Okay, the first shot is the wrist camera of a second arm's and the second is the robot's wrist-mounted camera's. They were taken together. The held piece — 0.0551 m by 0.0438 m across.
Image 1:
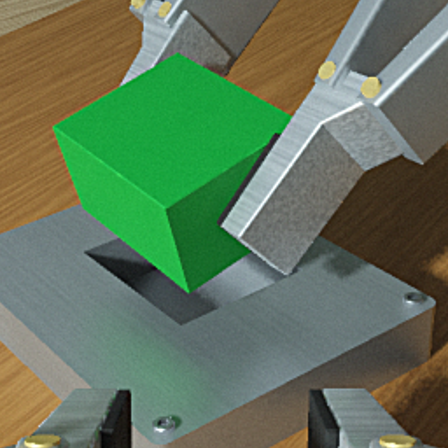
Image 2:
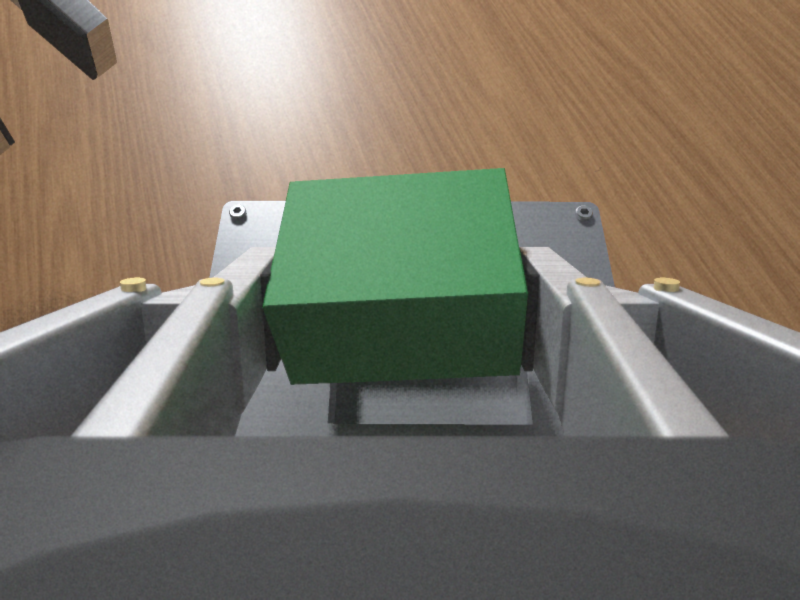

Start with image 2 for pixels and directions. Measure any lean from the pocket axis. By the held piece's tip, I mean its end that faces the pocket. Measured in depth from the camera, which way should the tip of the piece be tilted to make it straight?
Away from the camera

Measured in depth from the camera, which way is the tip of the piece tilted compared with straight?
Toward the camera

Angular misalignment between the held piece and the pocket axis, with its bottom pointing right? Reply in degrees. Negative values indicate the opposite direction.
5

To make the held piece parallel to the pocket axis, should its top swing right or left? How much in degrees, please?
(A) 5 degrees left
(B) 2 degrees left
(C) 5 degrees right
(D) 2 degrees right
C

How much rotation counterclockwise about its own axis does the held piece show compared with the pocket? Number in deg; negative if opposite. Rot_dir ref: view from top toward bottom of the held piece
0

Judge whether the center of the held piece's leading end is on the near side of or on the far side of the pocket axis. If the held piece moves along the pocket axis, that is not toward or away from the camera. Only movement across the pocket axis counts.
far side

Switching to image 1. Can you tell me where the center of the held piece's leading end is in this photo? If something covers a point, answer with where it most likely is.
(194, 210)

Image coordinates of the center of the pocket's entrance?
(189, 260)

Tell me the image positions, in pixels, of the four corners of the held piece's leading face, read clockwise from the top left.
(83, 209), (198, 137), (313, 210), (189, 294)

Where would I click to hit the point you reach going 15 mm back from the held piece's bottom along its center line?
(182, 166)

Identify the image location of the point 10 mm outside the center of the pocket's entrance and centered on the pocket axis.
(186, 231)

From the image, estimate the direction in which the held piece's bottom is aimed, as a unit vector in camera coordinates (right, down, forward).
[0.19, 0.58, 0.79]

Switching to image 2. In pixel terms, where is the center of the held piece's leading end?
(404, 312)

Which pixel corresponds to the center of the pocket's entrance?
(428, 350)

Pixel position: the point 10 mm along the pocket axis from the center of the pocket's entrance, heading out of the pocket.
(429, 334)

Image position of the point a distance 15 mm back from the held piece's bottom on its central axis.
(399, 272)

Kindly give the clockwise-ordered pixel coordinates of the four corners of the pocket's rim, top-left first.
(336, 285), (517, 286), (532, 424), (327, 423)

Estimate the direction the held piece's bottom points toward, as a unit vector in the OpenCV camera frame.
[0.08, 0.68, 0.73]

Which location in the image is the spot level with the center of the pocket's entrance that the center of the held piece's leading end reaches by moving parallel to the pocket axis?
(403, 346)

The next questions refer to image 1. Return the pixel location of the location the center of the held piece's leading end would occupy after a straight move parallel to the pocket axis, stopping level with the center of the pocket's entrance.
(200, 270)

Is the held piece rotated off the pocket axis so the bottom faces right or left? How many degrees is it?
7 degrees right

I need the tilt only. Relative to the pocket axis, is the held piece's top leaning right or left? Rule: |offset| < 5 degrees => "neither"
left
